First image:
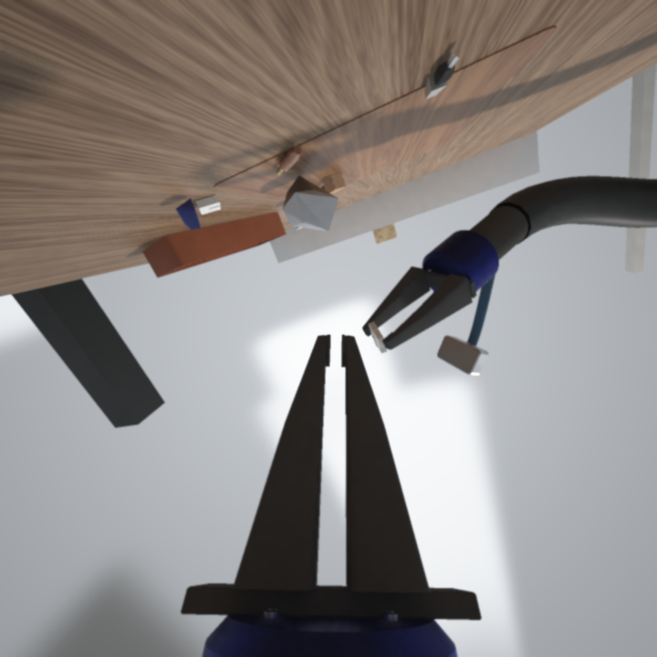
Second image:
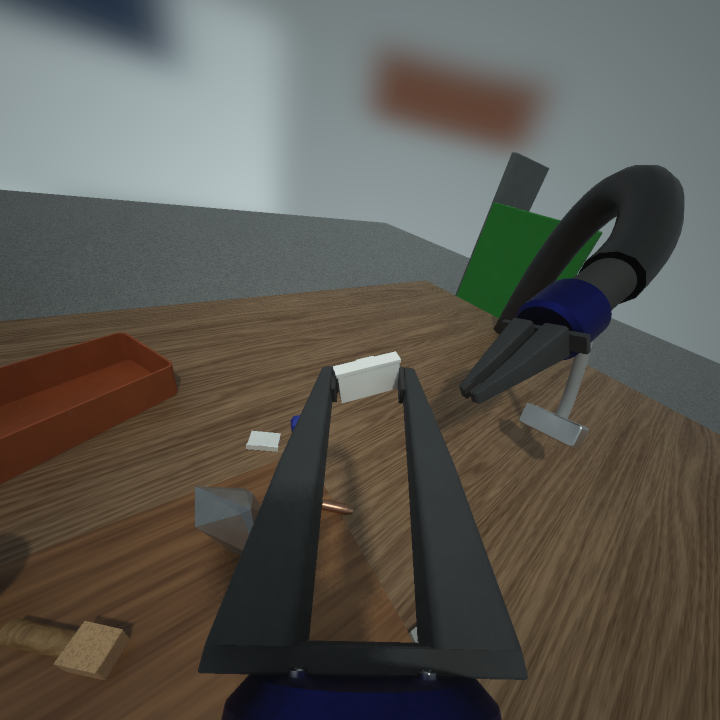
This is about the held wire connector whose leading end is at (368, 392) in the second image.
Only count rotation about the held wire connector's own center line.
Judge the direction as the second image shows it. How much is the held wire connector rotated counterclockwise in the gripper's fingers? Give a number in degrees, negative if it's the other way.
+19
